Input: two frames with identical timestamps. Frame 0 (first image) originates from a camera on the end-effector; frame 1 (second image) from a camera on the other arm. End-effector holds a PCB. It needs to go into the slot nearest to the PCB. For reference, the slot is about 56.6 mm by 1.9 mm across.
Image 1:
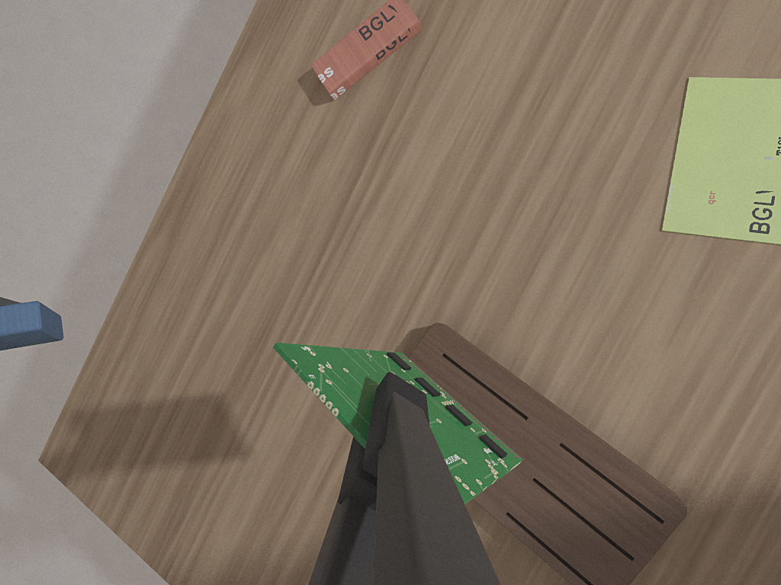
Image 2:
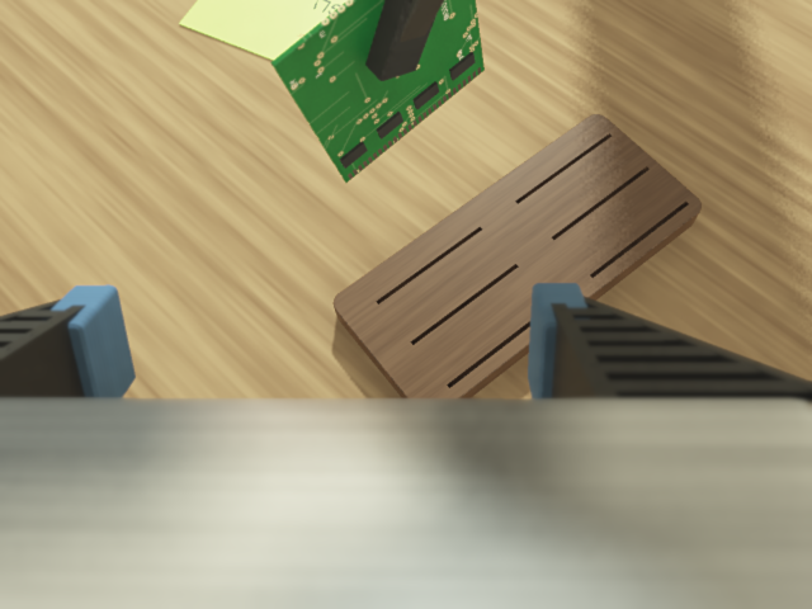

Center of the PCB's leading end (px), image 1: (456, 403)
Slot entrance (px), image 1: (483, 385)
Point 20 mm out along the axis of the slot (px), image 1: (479, 389)
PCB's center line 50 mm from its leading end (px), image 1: (385, 414)
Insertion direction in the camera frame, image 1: [0.30, 0.11, 0.95]
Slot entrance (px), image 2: (430, 264)
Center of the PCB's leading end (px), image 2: (414, 125)
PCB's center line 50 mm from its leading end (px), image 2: (383, 33)
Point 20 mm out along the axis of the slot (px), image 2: (428, 241)
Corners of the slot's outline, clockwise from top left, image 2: (376, 300), (479, 227), (482, 230), (379, 303)
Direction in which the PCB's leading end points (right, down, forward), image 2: [0.17, 0.24, 0.96]
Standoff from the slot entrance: 94 mm
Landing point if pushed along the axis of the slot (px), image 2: (424, 263)
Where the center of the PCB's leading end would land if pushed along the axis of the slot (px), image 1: (483, 381)
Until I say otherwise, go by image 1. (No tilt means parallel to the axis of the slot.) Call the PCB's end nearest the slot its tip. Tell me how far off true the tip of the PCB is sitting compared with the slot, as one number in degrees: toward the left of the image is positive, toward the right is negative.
-11.9°
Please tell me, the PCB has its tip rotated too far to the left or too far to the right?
Too far to the right.
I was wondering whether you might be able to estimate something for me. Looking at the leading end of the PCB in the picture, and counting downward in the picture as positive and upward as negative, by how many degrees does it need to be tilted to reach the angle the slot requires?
-3.4°
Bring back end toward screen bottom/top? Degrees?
Toward screen bottom, 3.4°
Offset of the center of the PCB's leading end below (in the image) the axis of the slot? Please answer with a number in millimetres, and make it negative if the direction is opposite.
-3
